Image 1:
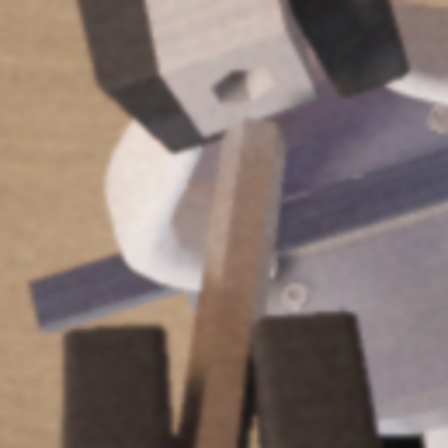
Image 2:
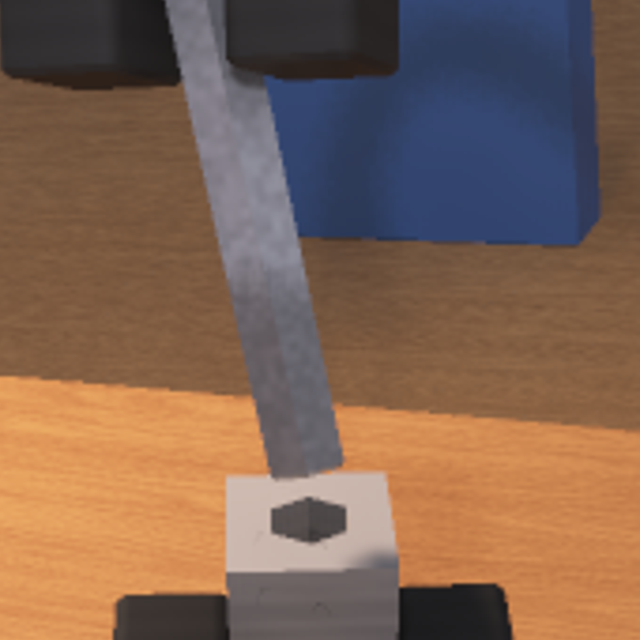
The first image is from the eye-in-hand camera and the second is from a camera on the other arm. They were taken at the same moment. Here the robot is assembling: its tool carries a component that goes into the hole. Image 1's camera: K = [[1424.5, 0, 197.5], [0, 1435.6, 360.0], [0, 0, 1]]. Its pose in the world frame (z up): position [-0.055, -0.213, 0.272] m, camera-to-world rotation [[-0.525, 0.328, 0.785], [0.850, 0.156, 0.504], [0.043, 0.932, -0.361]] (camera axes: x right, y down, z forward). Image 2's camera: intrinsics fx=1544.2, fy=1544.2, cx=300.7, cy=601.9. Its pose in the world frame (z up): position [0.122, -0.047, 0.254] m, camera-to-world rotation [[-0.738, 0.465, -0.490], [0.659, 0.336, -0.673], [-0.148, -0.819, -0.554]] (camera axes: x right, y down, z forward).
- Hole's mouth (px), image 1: (242, 86)
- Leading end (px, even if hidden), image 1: (255, 137)
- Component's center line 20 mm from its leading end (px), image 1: (236, 274)
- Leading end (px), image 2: (308, 471)
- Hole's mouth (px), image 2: (309, 520)
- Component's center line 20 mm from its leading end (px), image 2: (254, 220)
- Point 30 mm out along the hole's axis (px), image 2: (304, 168)
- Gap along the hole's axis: 5.6 mm
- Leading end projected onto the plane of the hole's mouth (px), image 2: (309, 530)
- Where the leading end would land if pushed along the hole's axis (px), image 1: (245, 93)
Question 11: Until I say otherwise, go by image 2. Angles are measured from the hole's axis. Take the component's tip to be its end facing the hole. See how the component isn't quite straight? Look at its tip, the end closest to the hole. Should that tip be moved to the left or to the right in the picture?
Left
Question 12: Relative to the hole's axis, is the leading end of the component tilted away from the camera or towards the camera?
Towards
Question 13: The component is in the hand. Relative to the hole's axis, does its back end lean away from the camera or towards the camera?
Away
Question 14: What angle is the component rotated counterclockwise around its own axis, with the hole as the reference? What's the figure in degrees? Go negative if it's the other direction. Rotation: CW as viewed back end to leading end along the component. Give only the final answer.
1
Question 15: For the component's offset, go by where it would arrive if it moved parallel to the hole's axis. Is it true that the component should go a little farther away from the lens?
Yes
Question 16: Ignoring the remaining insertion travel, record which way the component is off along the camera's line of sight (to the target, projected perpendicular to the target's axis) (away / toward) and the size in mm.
Toward, 1.5 mm
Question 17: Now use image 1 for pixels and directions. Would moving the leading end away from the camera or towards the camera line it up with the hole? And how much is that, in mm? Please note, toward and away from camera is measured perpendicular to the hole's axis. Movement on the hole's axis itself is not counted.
1.5 mm towards
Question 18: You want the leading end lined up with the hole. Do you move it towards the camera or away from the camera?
Towards
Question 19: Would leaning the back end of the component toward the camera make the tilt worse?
Yes
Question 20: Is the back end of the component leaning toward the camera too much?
Yes
